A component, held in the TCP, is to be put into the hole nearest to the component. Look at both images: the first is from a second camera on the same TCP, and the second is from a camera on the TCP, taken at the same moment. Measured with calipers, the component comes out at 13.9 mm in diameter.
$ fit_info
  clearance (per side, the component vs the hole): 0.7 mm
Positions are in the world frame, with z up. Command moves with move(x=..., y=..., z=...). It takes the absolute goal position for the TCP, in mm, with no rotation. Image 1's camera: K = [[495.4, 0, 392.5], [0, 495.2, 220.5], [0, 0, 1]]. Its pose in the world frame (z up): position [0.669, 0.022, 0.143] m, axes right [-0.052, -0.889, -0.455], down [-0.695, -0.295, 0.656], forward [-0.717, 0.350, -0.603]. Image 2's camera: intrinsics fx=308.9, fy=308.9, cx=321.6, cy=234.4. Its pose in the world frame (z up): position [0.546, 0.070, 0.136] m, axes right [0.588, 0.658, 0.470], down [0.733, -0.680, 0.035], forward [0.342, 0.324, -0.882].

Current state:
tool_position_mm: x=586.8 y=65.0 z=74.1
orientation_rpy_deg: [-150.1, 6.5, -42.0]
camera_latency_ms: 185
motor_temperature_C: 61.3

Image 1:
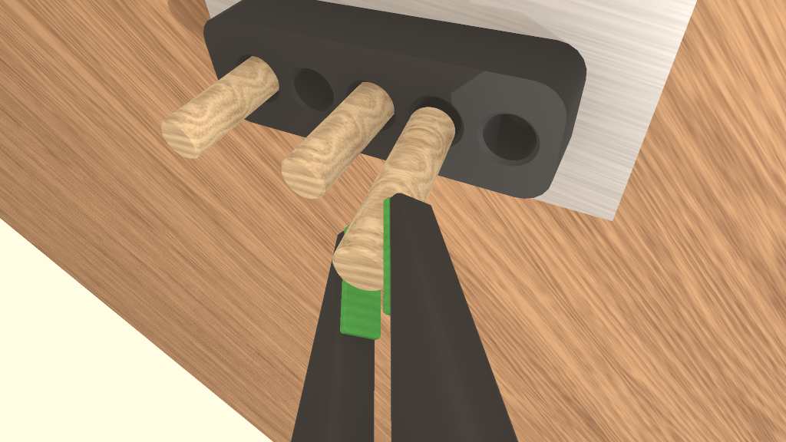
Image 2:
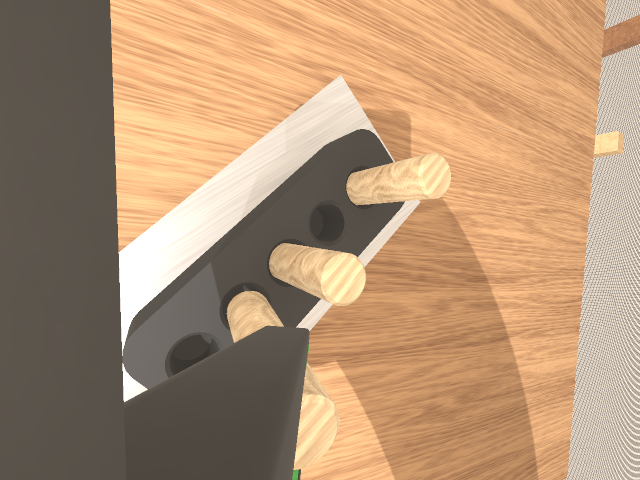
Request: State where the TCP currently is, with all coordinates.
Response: x=586.8 y=65.0 z=74.1
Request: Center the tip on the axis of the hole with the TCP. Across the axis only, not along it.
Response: move(x=586.8, y=65.0, z=74.1)
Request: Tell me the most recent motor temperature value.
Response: 61.3 C
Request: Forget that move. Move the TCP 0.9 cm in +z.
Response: move(x=586.8, y=65.0, z=83.1)
